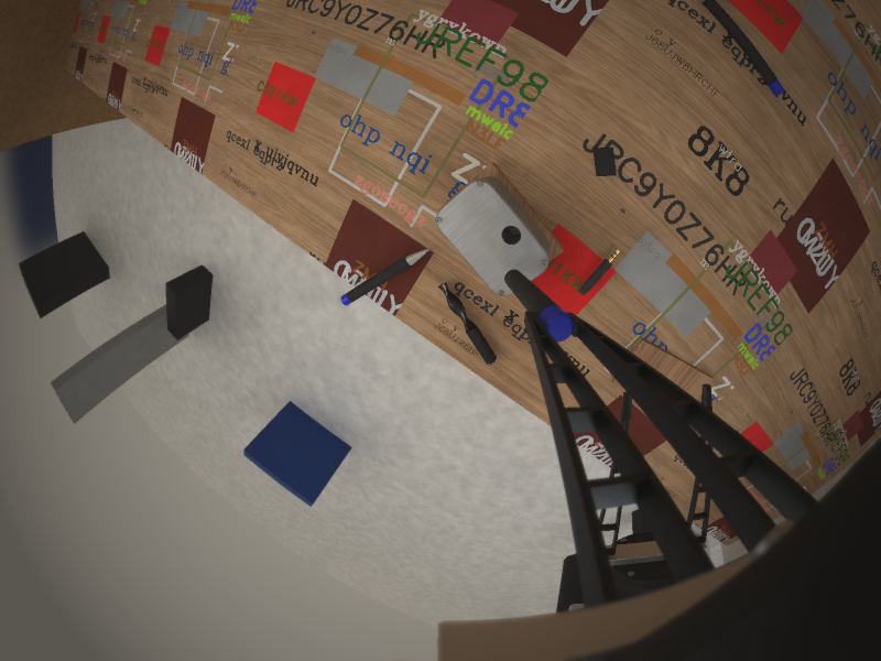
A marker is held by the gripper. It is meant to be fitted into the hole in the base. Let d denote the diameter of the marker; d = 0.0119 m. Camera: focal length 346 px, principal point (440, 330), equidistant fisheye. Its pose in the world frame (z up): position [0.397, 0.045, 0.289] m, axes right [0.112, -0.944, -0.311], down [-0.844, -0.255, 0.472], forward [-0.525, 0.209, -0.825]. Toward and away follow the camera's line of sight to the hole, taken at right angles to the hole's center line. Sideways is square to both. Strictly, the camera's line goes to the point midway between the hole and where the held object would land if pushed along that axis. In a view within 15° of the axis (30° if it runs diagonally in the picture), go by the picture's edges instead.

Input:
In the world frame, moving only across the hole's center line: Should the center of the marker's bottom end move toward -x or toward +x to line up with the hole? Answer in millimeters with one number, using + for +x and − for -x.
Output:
25.4

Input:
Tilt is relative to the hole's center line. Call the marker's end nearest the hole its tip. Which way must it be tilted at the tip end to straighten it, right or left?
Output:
right

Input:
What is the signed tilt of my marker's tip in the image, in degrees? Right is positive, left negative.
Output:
-13°

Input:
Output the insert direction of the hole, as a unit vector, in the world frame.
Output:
[0.00, 0.00, -1.00]

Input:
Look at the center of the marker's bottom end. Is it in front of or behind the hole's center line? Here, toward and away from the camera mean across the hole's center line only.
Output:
behind

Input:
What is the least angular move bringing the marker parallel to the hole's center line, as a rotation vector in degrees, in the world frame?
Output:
[-16, -12, 0]

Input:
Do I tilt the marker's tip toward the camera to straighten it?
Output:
Yes.

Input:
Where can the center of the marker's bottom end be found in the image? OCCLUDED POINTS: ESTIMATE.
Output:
(506, 271)

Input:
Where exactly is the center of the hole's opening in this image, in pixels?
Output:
(511, 235)

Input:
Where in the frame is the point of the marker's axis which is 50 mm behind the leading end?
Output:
(521, 287)

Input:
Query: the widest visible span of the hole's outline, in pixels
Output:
20 px

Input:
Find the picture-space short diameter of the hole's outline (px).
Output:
19 px

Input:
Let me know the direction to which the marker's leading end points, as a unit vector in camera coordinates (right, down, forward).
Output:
[0.01, -0.34, 0.94]

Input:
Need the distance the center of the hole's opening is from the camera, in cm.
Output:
24.5 cm

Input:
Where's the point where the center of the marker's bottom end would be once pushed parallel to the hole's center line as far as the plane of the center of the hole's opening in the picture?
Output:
(507, 269)
